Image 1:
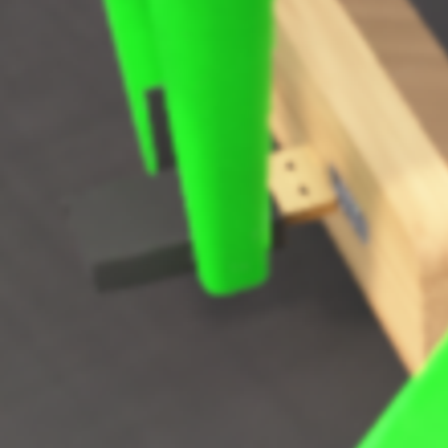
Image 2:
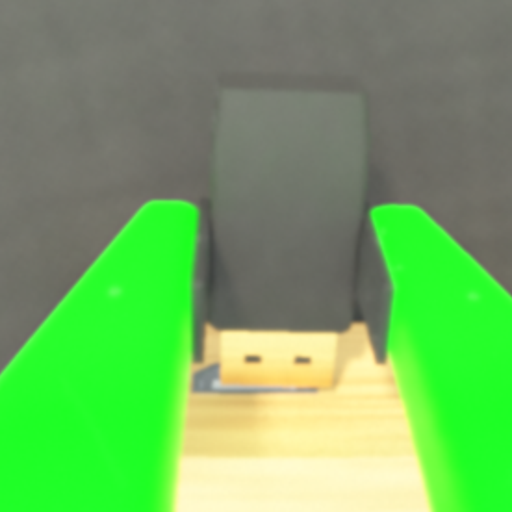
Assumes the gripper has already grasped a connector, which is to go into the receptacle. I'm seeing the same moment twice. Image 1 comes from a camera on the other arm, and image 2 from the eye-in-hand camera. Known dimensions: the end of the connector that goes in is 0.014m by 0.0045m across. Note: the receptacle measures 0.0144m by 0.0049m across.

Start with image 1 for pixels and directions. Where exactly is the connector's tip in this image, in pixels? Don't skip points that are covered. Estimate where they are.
(323, 182)
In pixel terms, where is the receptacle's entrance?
(349, 206)
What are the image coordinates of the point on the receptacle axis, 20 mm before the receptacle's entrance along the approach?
(228, 240)
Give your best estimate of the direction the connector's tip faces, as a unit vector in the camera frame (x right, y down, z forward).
[0.91, -0.28, 0.31]
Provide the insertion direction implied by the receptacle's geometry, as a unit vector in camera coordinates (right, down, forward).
[0.91, -0.29, 0.31]
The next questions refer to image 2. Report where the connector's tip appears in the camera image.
(275, 377)
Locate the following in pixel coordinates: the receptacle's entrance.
(254, 378)
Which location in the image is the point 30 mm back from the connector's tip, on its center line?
(288, 158)
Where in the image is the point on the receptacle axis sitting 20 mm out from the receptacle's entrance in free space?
(259, 245)
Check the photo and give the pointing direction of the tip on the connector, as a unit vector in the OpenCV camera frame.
[-0.02, 0.90, 0.43]
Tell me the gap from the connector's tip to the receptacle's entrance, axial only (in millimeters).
3.2 mm
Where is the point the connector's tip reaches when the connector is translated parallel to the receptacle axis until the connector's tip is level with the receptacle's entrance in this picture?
(274, 396)
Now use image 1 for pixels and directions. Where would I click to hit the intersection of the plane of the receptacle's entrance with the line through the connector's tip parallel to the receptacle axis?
(342, 177)
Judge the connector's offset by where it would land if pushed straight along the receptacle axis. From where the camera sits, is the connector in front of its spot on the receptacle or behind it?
in front
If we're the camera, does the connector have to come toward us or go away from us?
away from us
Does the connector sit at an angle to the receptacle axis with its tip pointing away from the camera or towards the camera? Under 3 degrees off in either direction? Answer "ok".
ok
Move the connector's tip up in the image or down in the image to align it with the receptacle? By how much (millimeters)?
down, 4.8 mm
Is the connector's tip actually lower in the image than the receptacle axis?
no
